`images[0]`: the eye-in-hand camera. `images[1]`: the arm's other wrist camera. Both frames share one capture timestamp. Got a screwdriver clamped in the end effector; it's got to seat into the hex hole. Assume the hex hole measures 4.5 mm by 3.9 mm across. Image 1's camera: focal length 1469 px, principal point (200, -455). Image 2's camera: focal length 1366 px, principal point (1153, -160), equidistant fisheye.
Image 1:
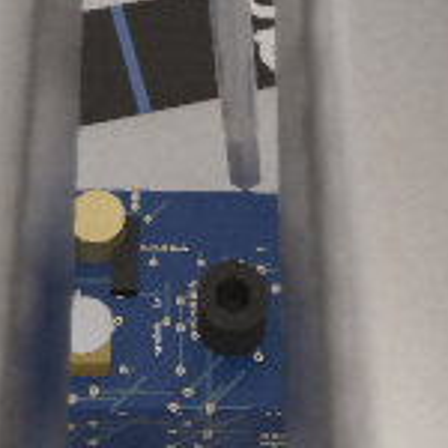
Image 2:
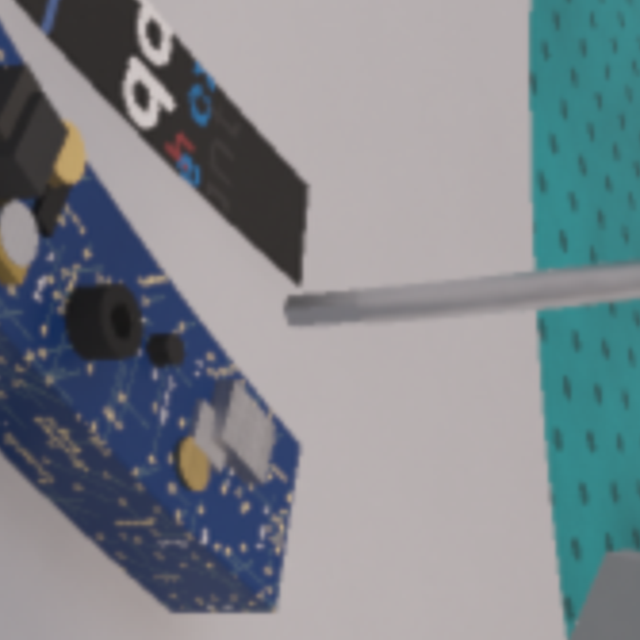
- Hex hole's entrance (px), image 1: (233, 294)
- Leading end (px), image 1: (245, 175)
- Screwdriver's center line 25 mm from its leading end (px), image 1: (232, 40)
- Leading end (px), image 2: (291, 312)
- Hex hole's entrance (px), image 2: (122, 320)
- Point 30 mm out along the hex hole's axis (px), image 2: (350, 300)
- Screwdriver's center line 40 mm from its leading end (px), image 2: (629, 279)
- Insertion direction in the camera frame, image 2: [-0.97, 0.17, -0.18]
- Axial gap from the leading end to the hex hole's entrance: 23.0 mm
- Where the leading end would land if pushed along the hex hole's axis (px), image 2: (120, 326)
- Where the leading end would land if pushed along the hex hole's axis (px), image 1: (233, 301)
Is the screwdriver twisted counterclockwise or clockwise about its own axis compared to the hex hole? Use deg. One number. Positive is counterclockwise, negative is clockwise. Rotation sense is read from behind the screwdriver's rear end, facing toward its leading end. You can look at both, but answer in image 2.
0
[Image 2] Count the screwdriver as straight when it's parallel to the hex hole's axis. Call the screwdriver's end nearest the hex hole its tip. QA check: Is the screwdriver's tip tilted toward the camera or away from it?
The tip is tilted 9° away from the camera.
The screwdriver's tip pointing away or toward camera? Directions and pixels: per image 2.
away
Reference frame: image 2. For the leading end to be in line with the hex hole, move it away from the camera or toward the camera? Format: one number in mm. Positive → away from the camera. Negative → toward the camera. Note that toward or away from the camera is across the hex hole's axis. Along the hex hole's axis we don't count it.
0.6
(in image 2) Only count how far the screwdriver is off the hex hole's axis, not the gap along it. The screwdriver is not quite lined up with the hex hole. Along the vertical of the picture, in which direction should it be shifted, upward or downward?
Upward
